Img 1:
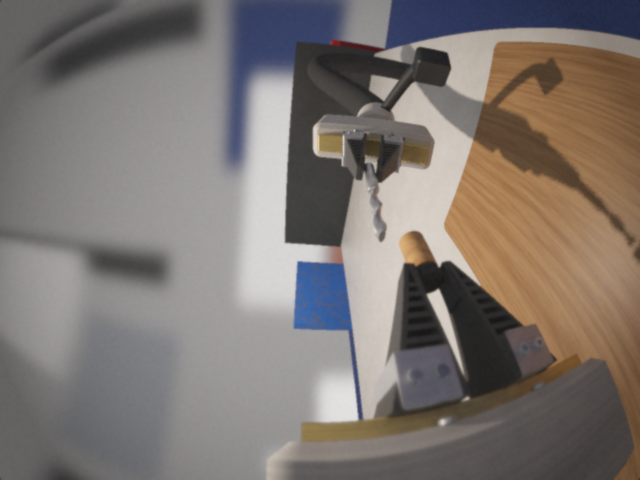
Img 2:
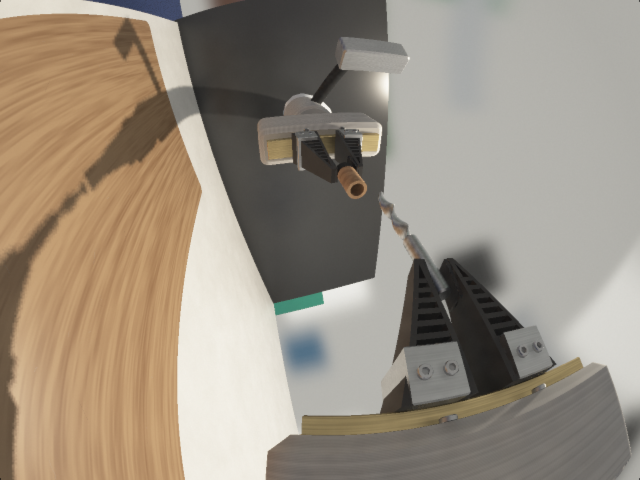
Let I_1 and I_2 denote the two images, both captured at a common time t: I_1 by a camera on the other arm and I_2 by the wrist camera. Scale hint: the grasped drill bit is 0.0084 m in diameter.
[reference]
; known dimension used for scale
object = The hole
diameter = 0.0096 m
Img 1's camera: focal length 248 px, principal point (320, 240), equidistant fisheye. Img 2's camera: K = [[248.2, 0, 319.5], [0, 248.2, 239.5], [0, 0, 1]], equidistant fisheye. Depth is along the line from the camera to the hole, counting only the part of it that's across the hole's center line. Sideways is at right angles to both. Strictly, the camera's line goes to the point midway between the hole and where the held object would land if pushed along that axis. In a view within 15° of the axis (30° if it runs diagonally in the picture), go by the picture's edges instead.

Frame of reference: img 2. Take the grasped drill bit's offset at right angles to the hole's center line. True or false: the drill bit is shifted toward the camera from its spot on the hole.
False
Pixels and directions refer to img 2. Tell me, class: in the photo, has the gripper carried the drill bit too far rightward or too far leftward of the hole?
It has carried it too far rightward.
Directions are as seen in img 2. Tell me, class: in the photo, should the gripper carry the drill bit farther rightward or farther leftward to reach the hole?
It should carry it farther leftward.
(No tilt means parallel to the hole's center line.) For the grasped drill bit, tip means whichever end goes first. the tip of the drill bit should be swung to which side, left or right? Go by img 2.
left
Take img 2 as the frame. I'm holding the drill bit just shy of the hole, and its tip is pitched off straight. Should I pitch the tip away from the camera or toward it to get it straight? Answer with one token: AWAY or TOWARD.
TOWARD
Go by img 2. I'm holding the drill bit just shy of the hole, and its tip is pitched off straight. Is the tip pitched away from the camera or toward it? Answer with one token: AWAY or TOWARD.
AWAY
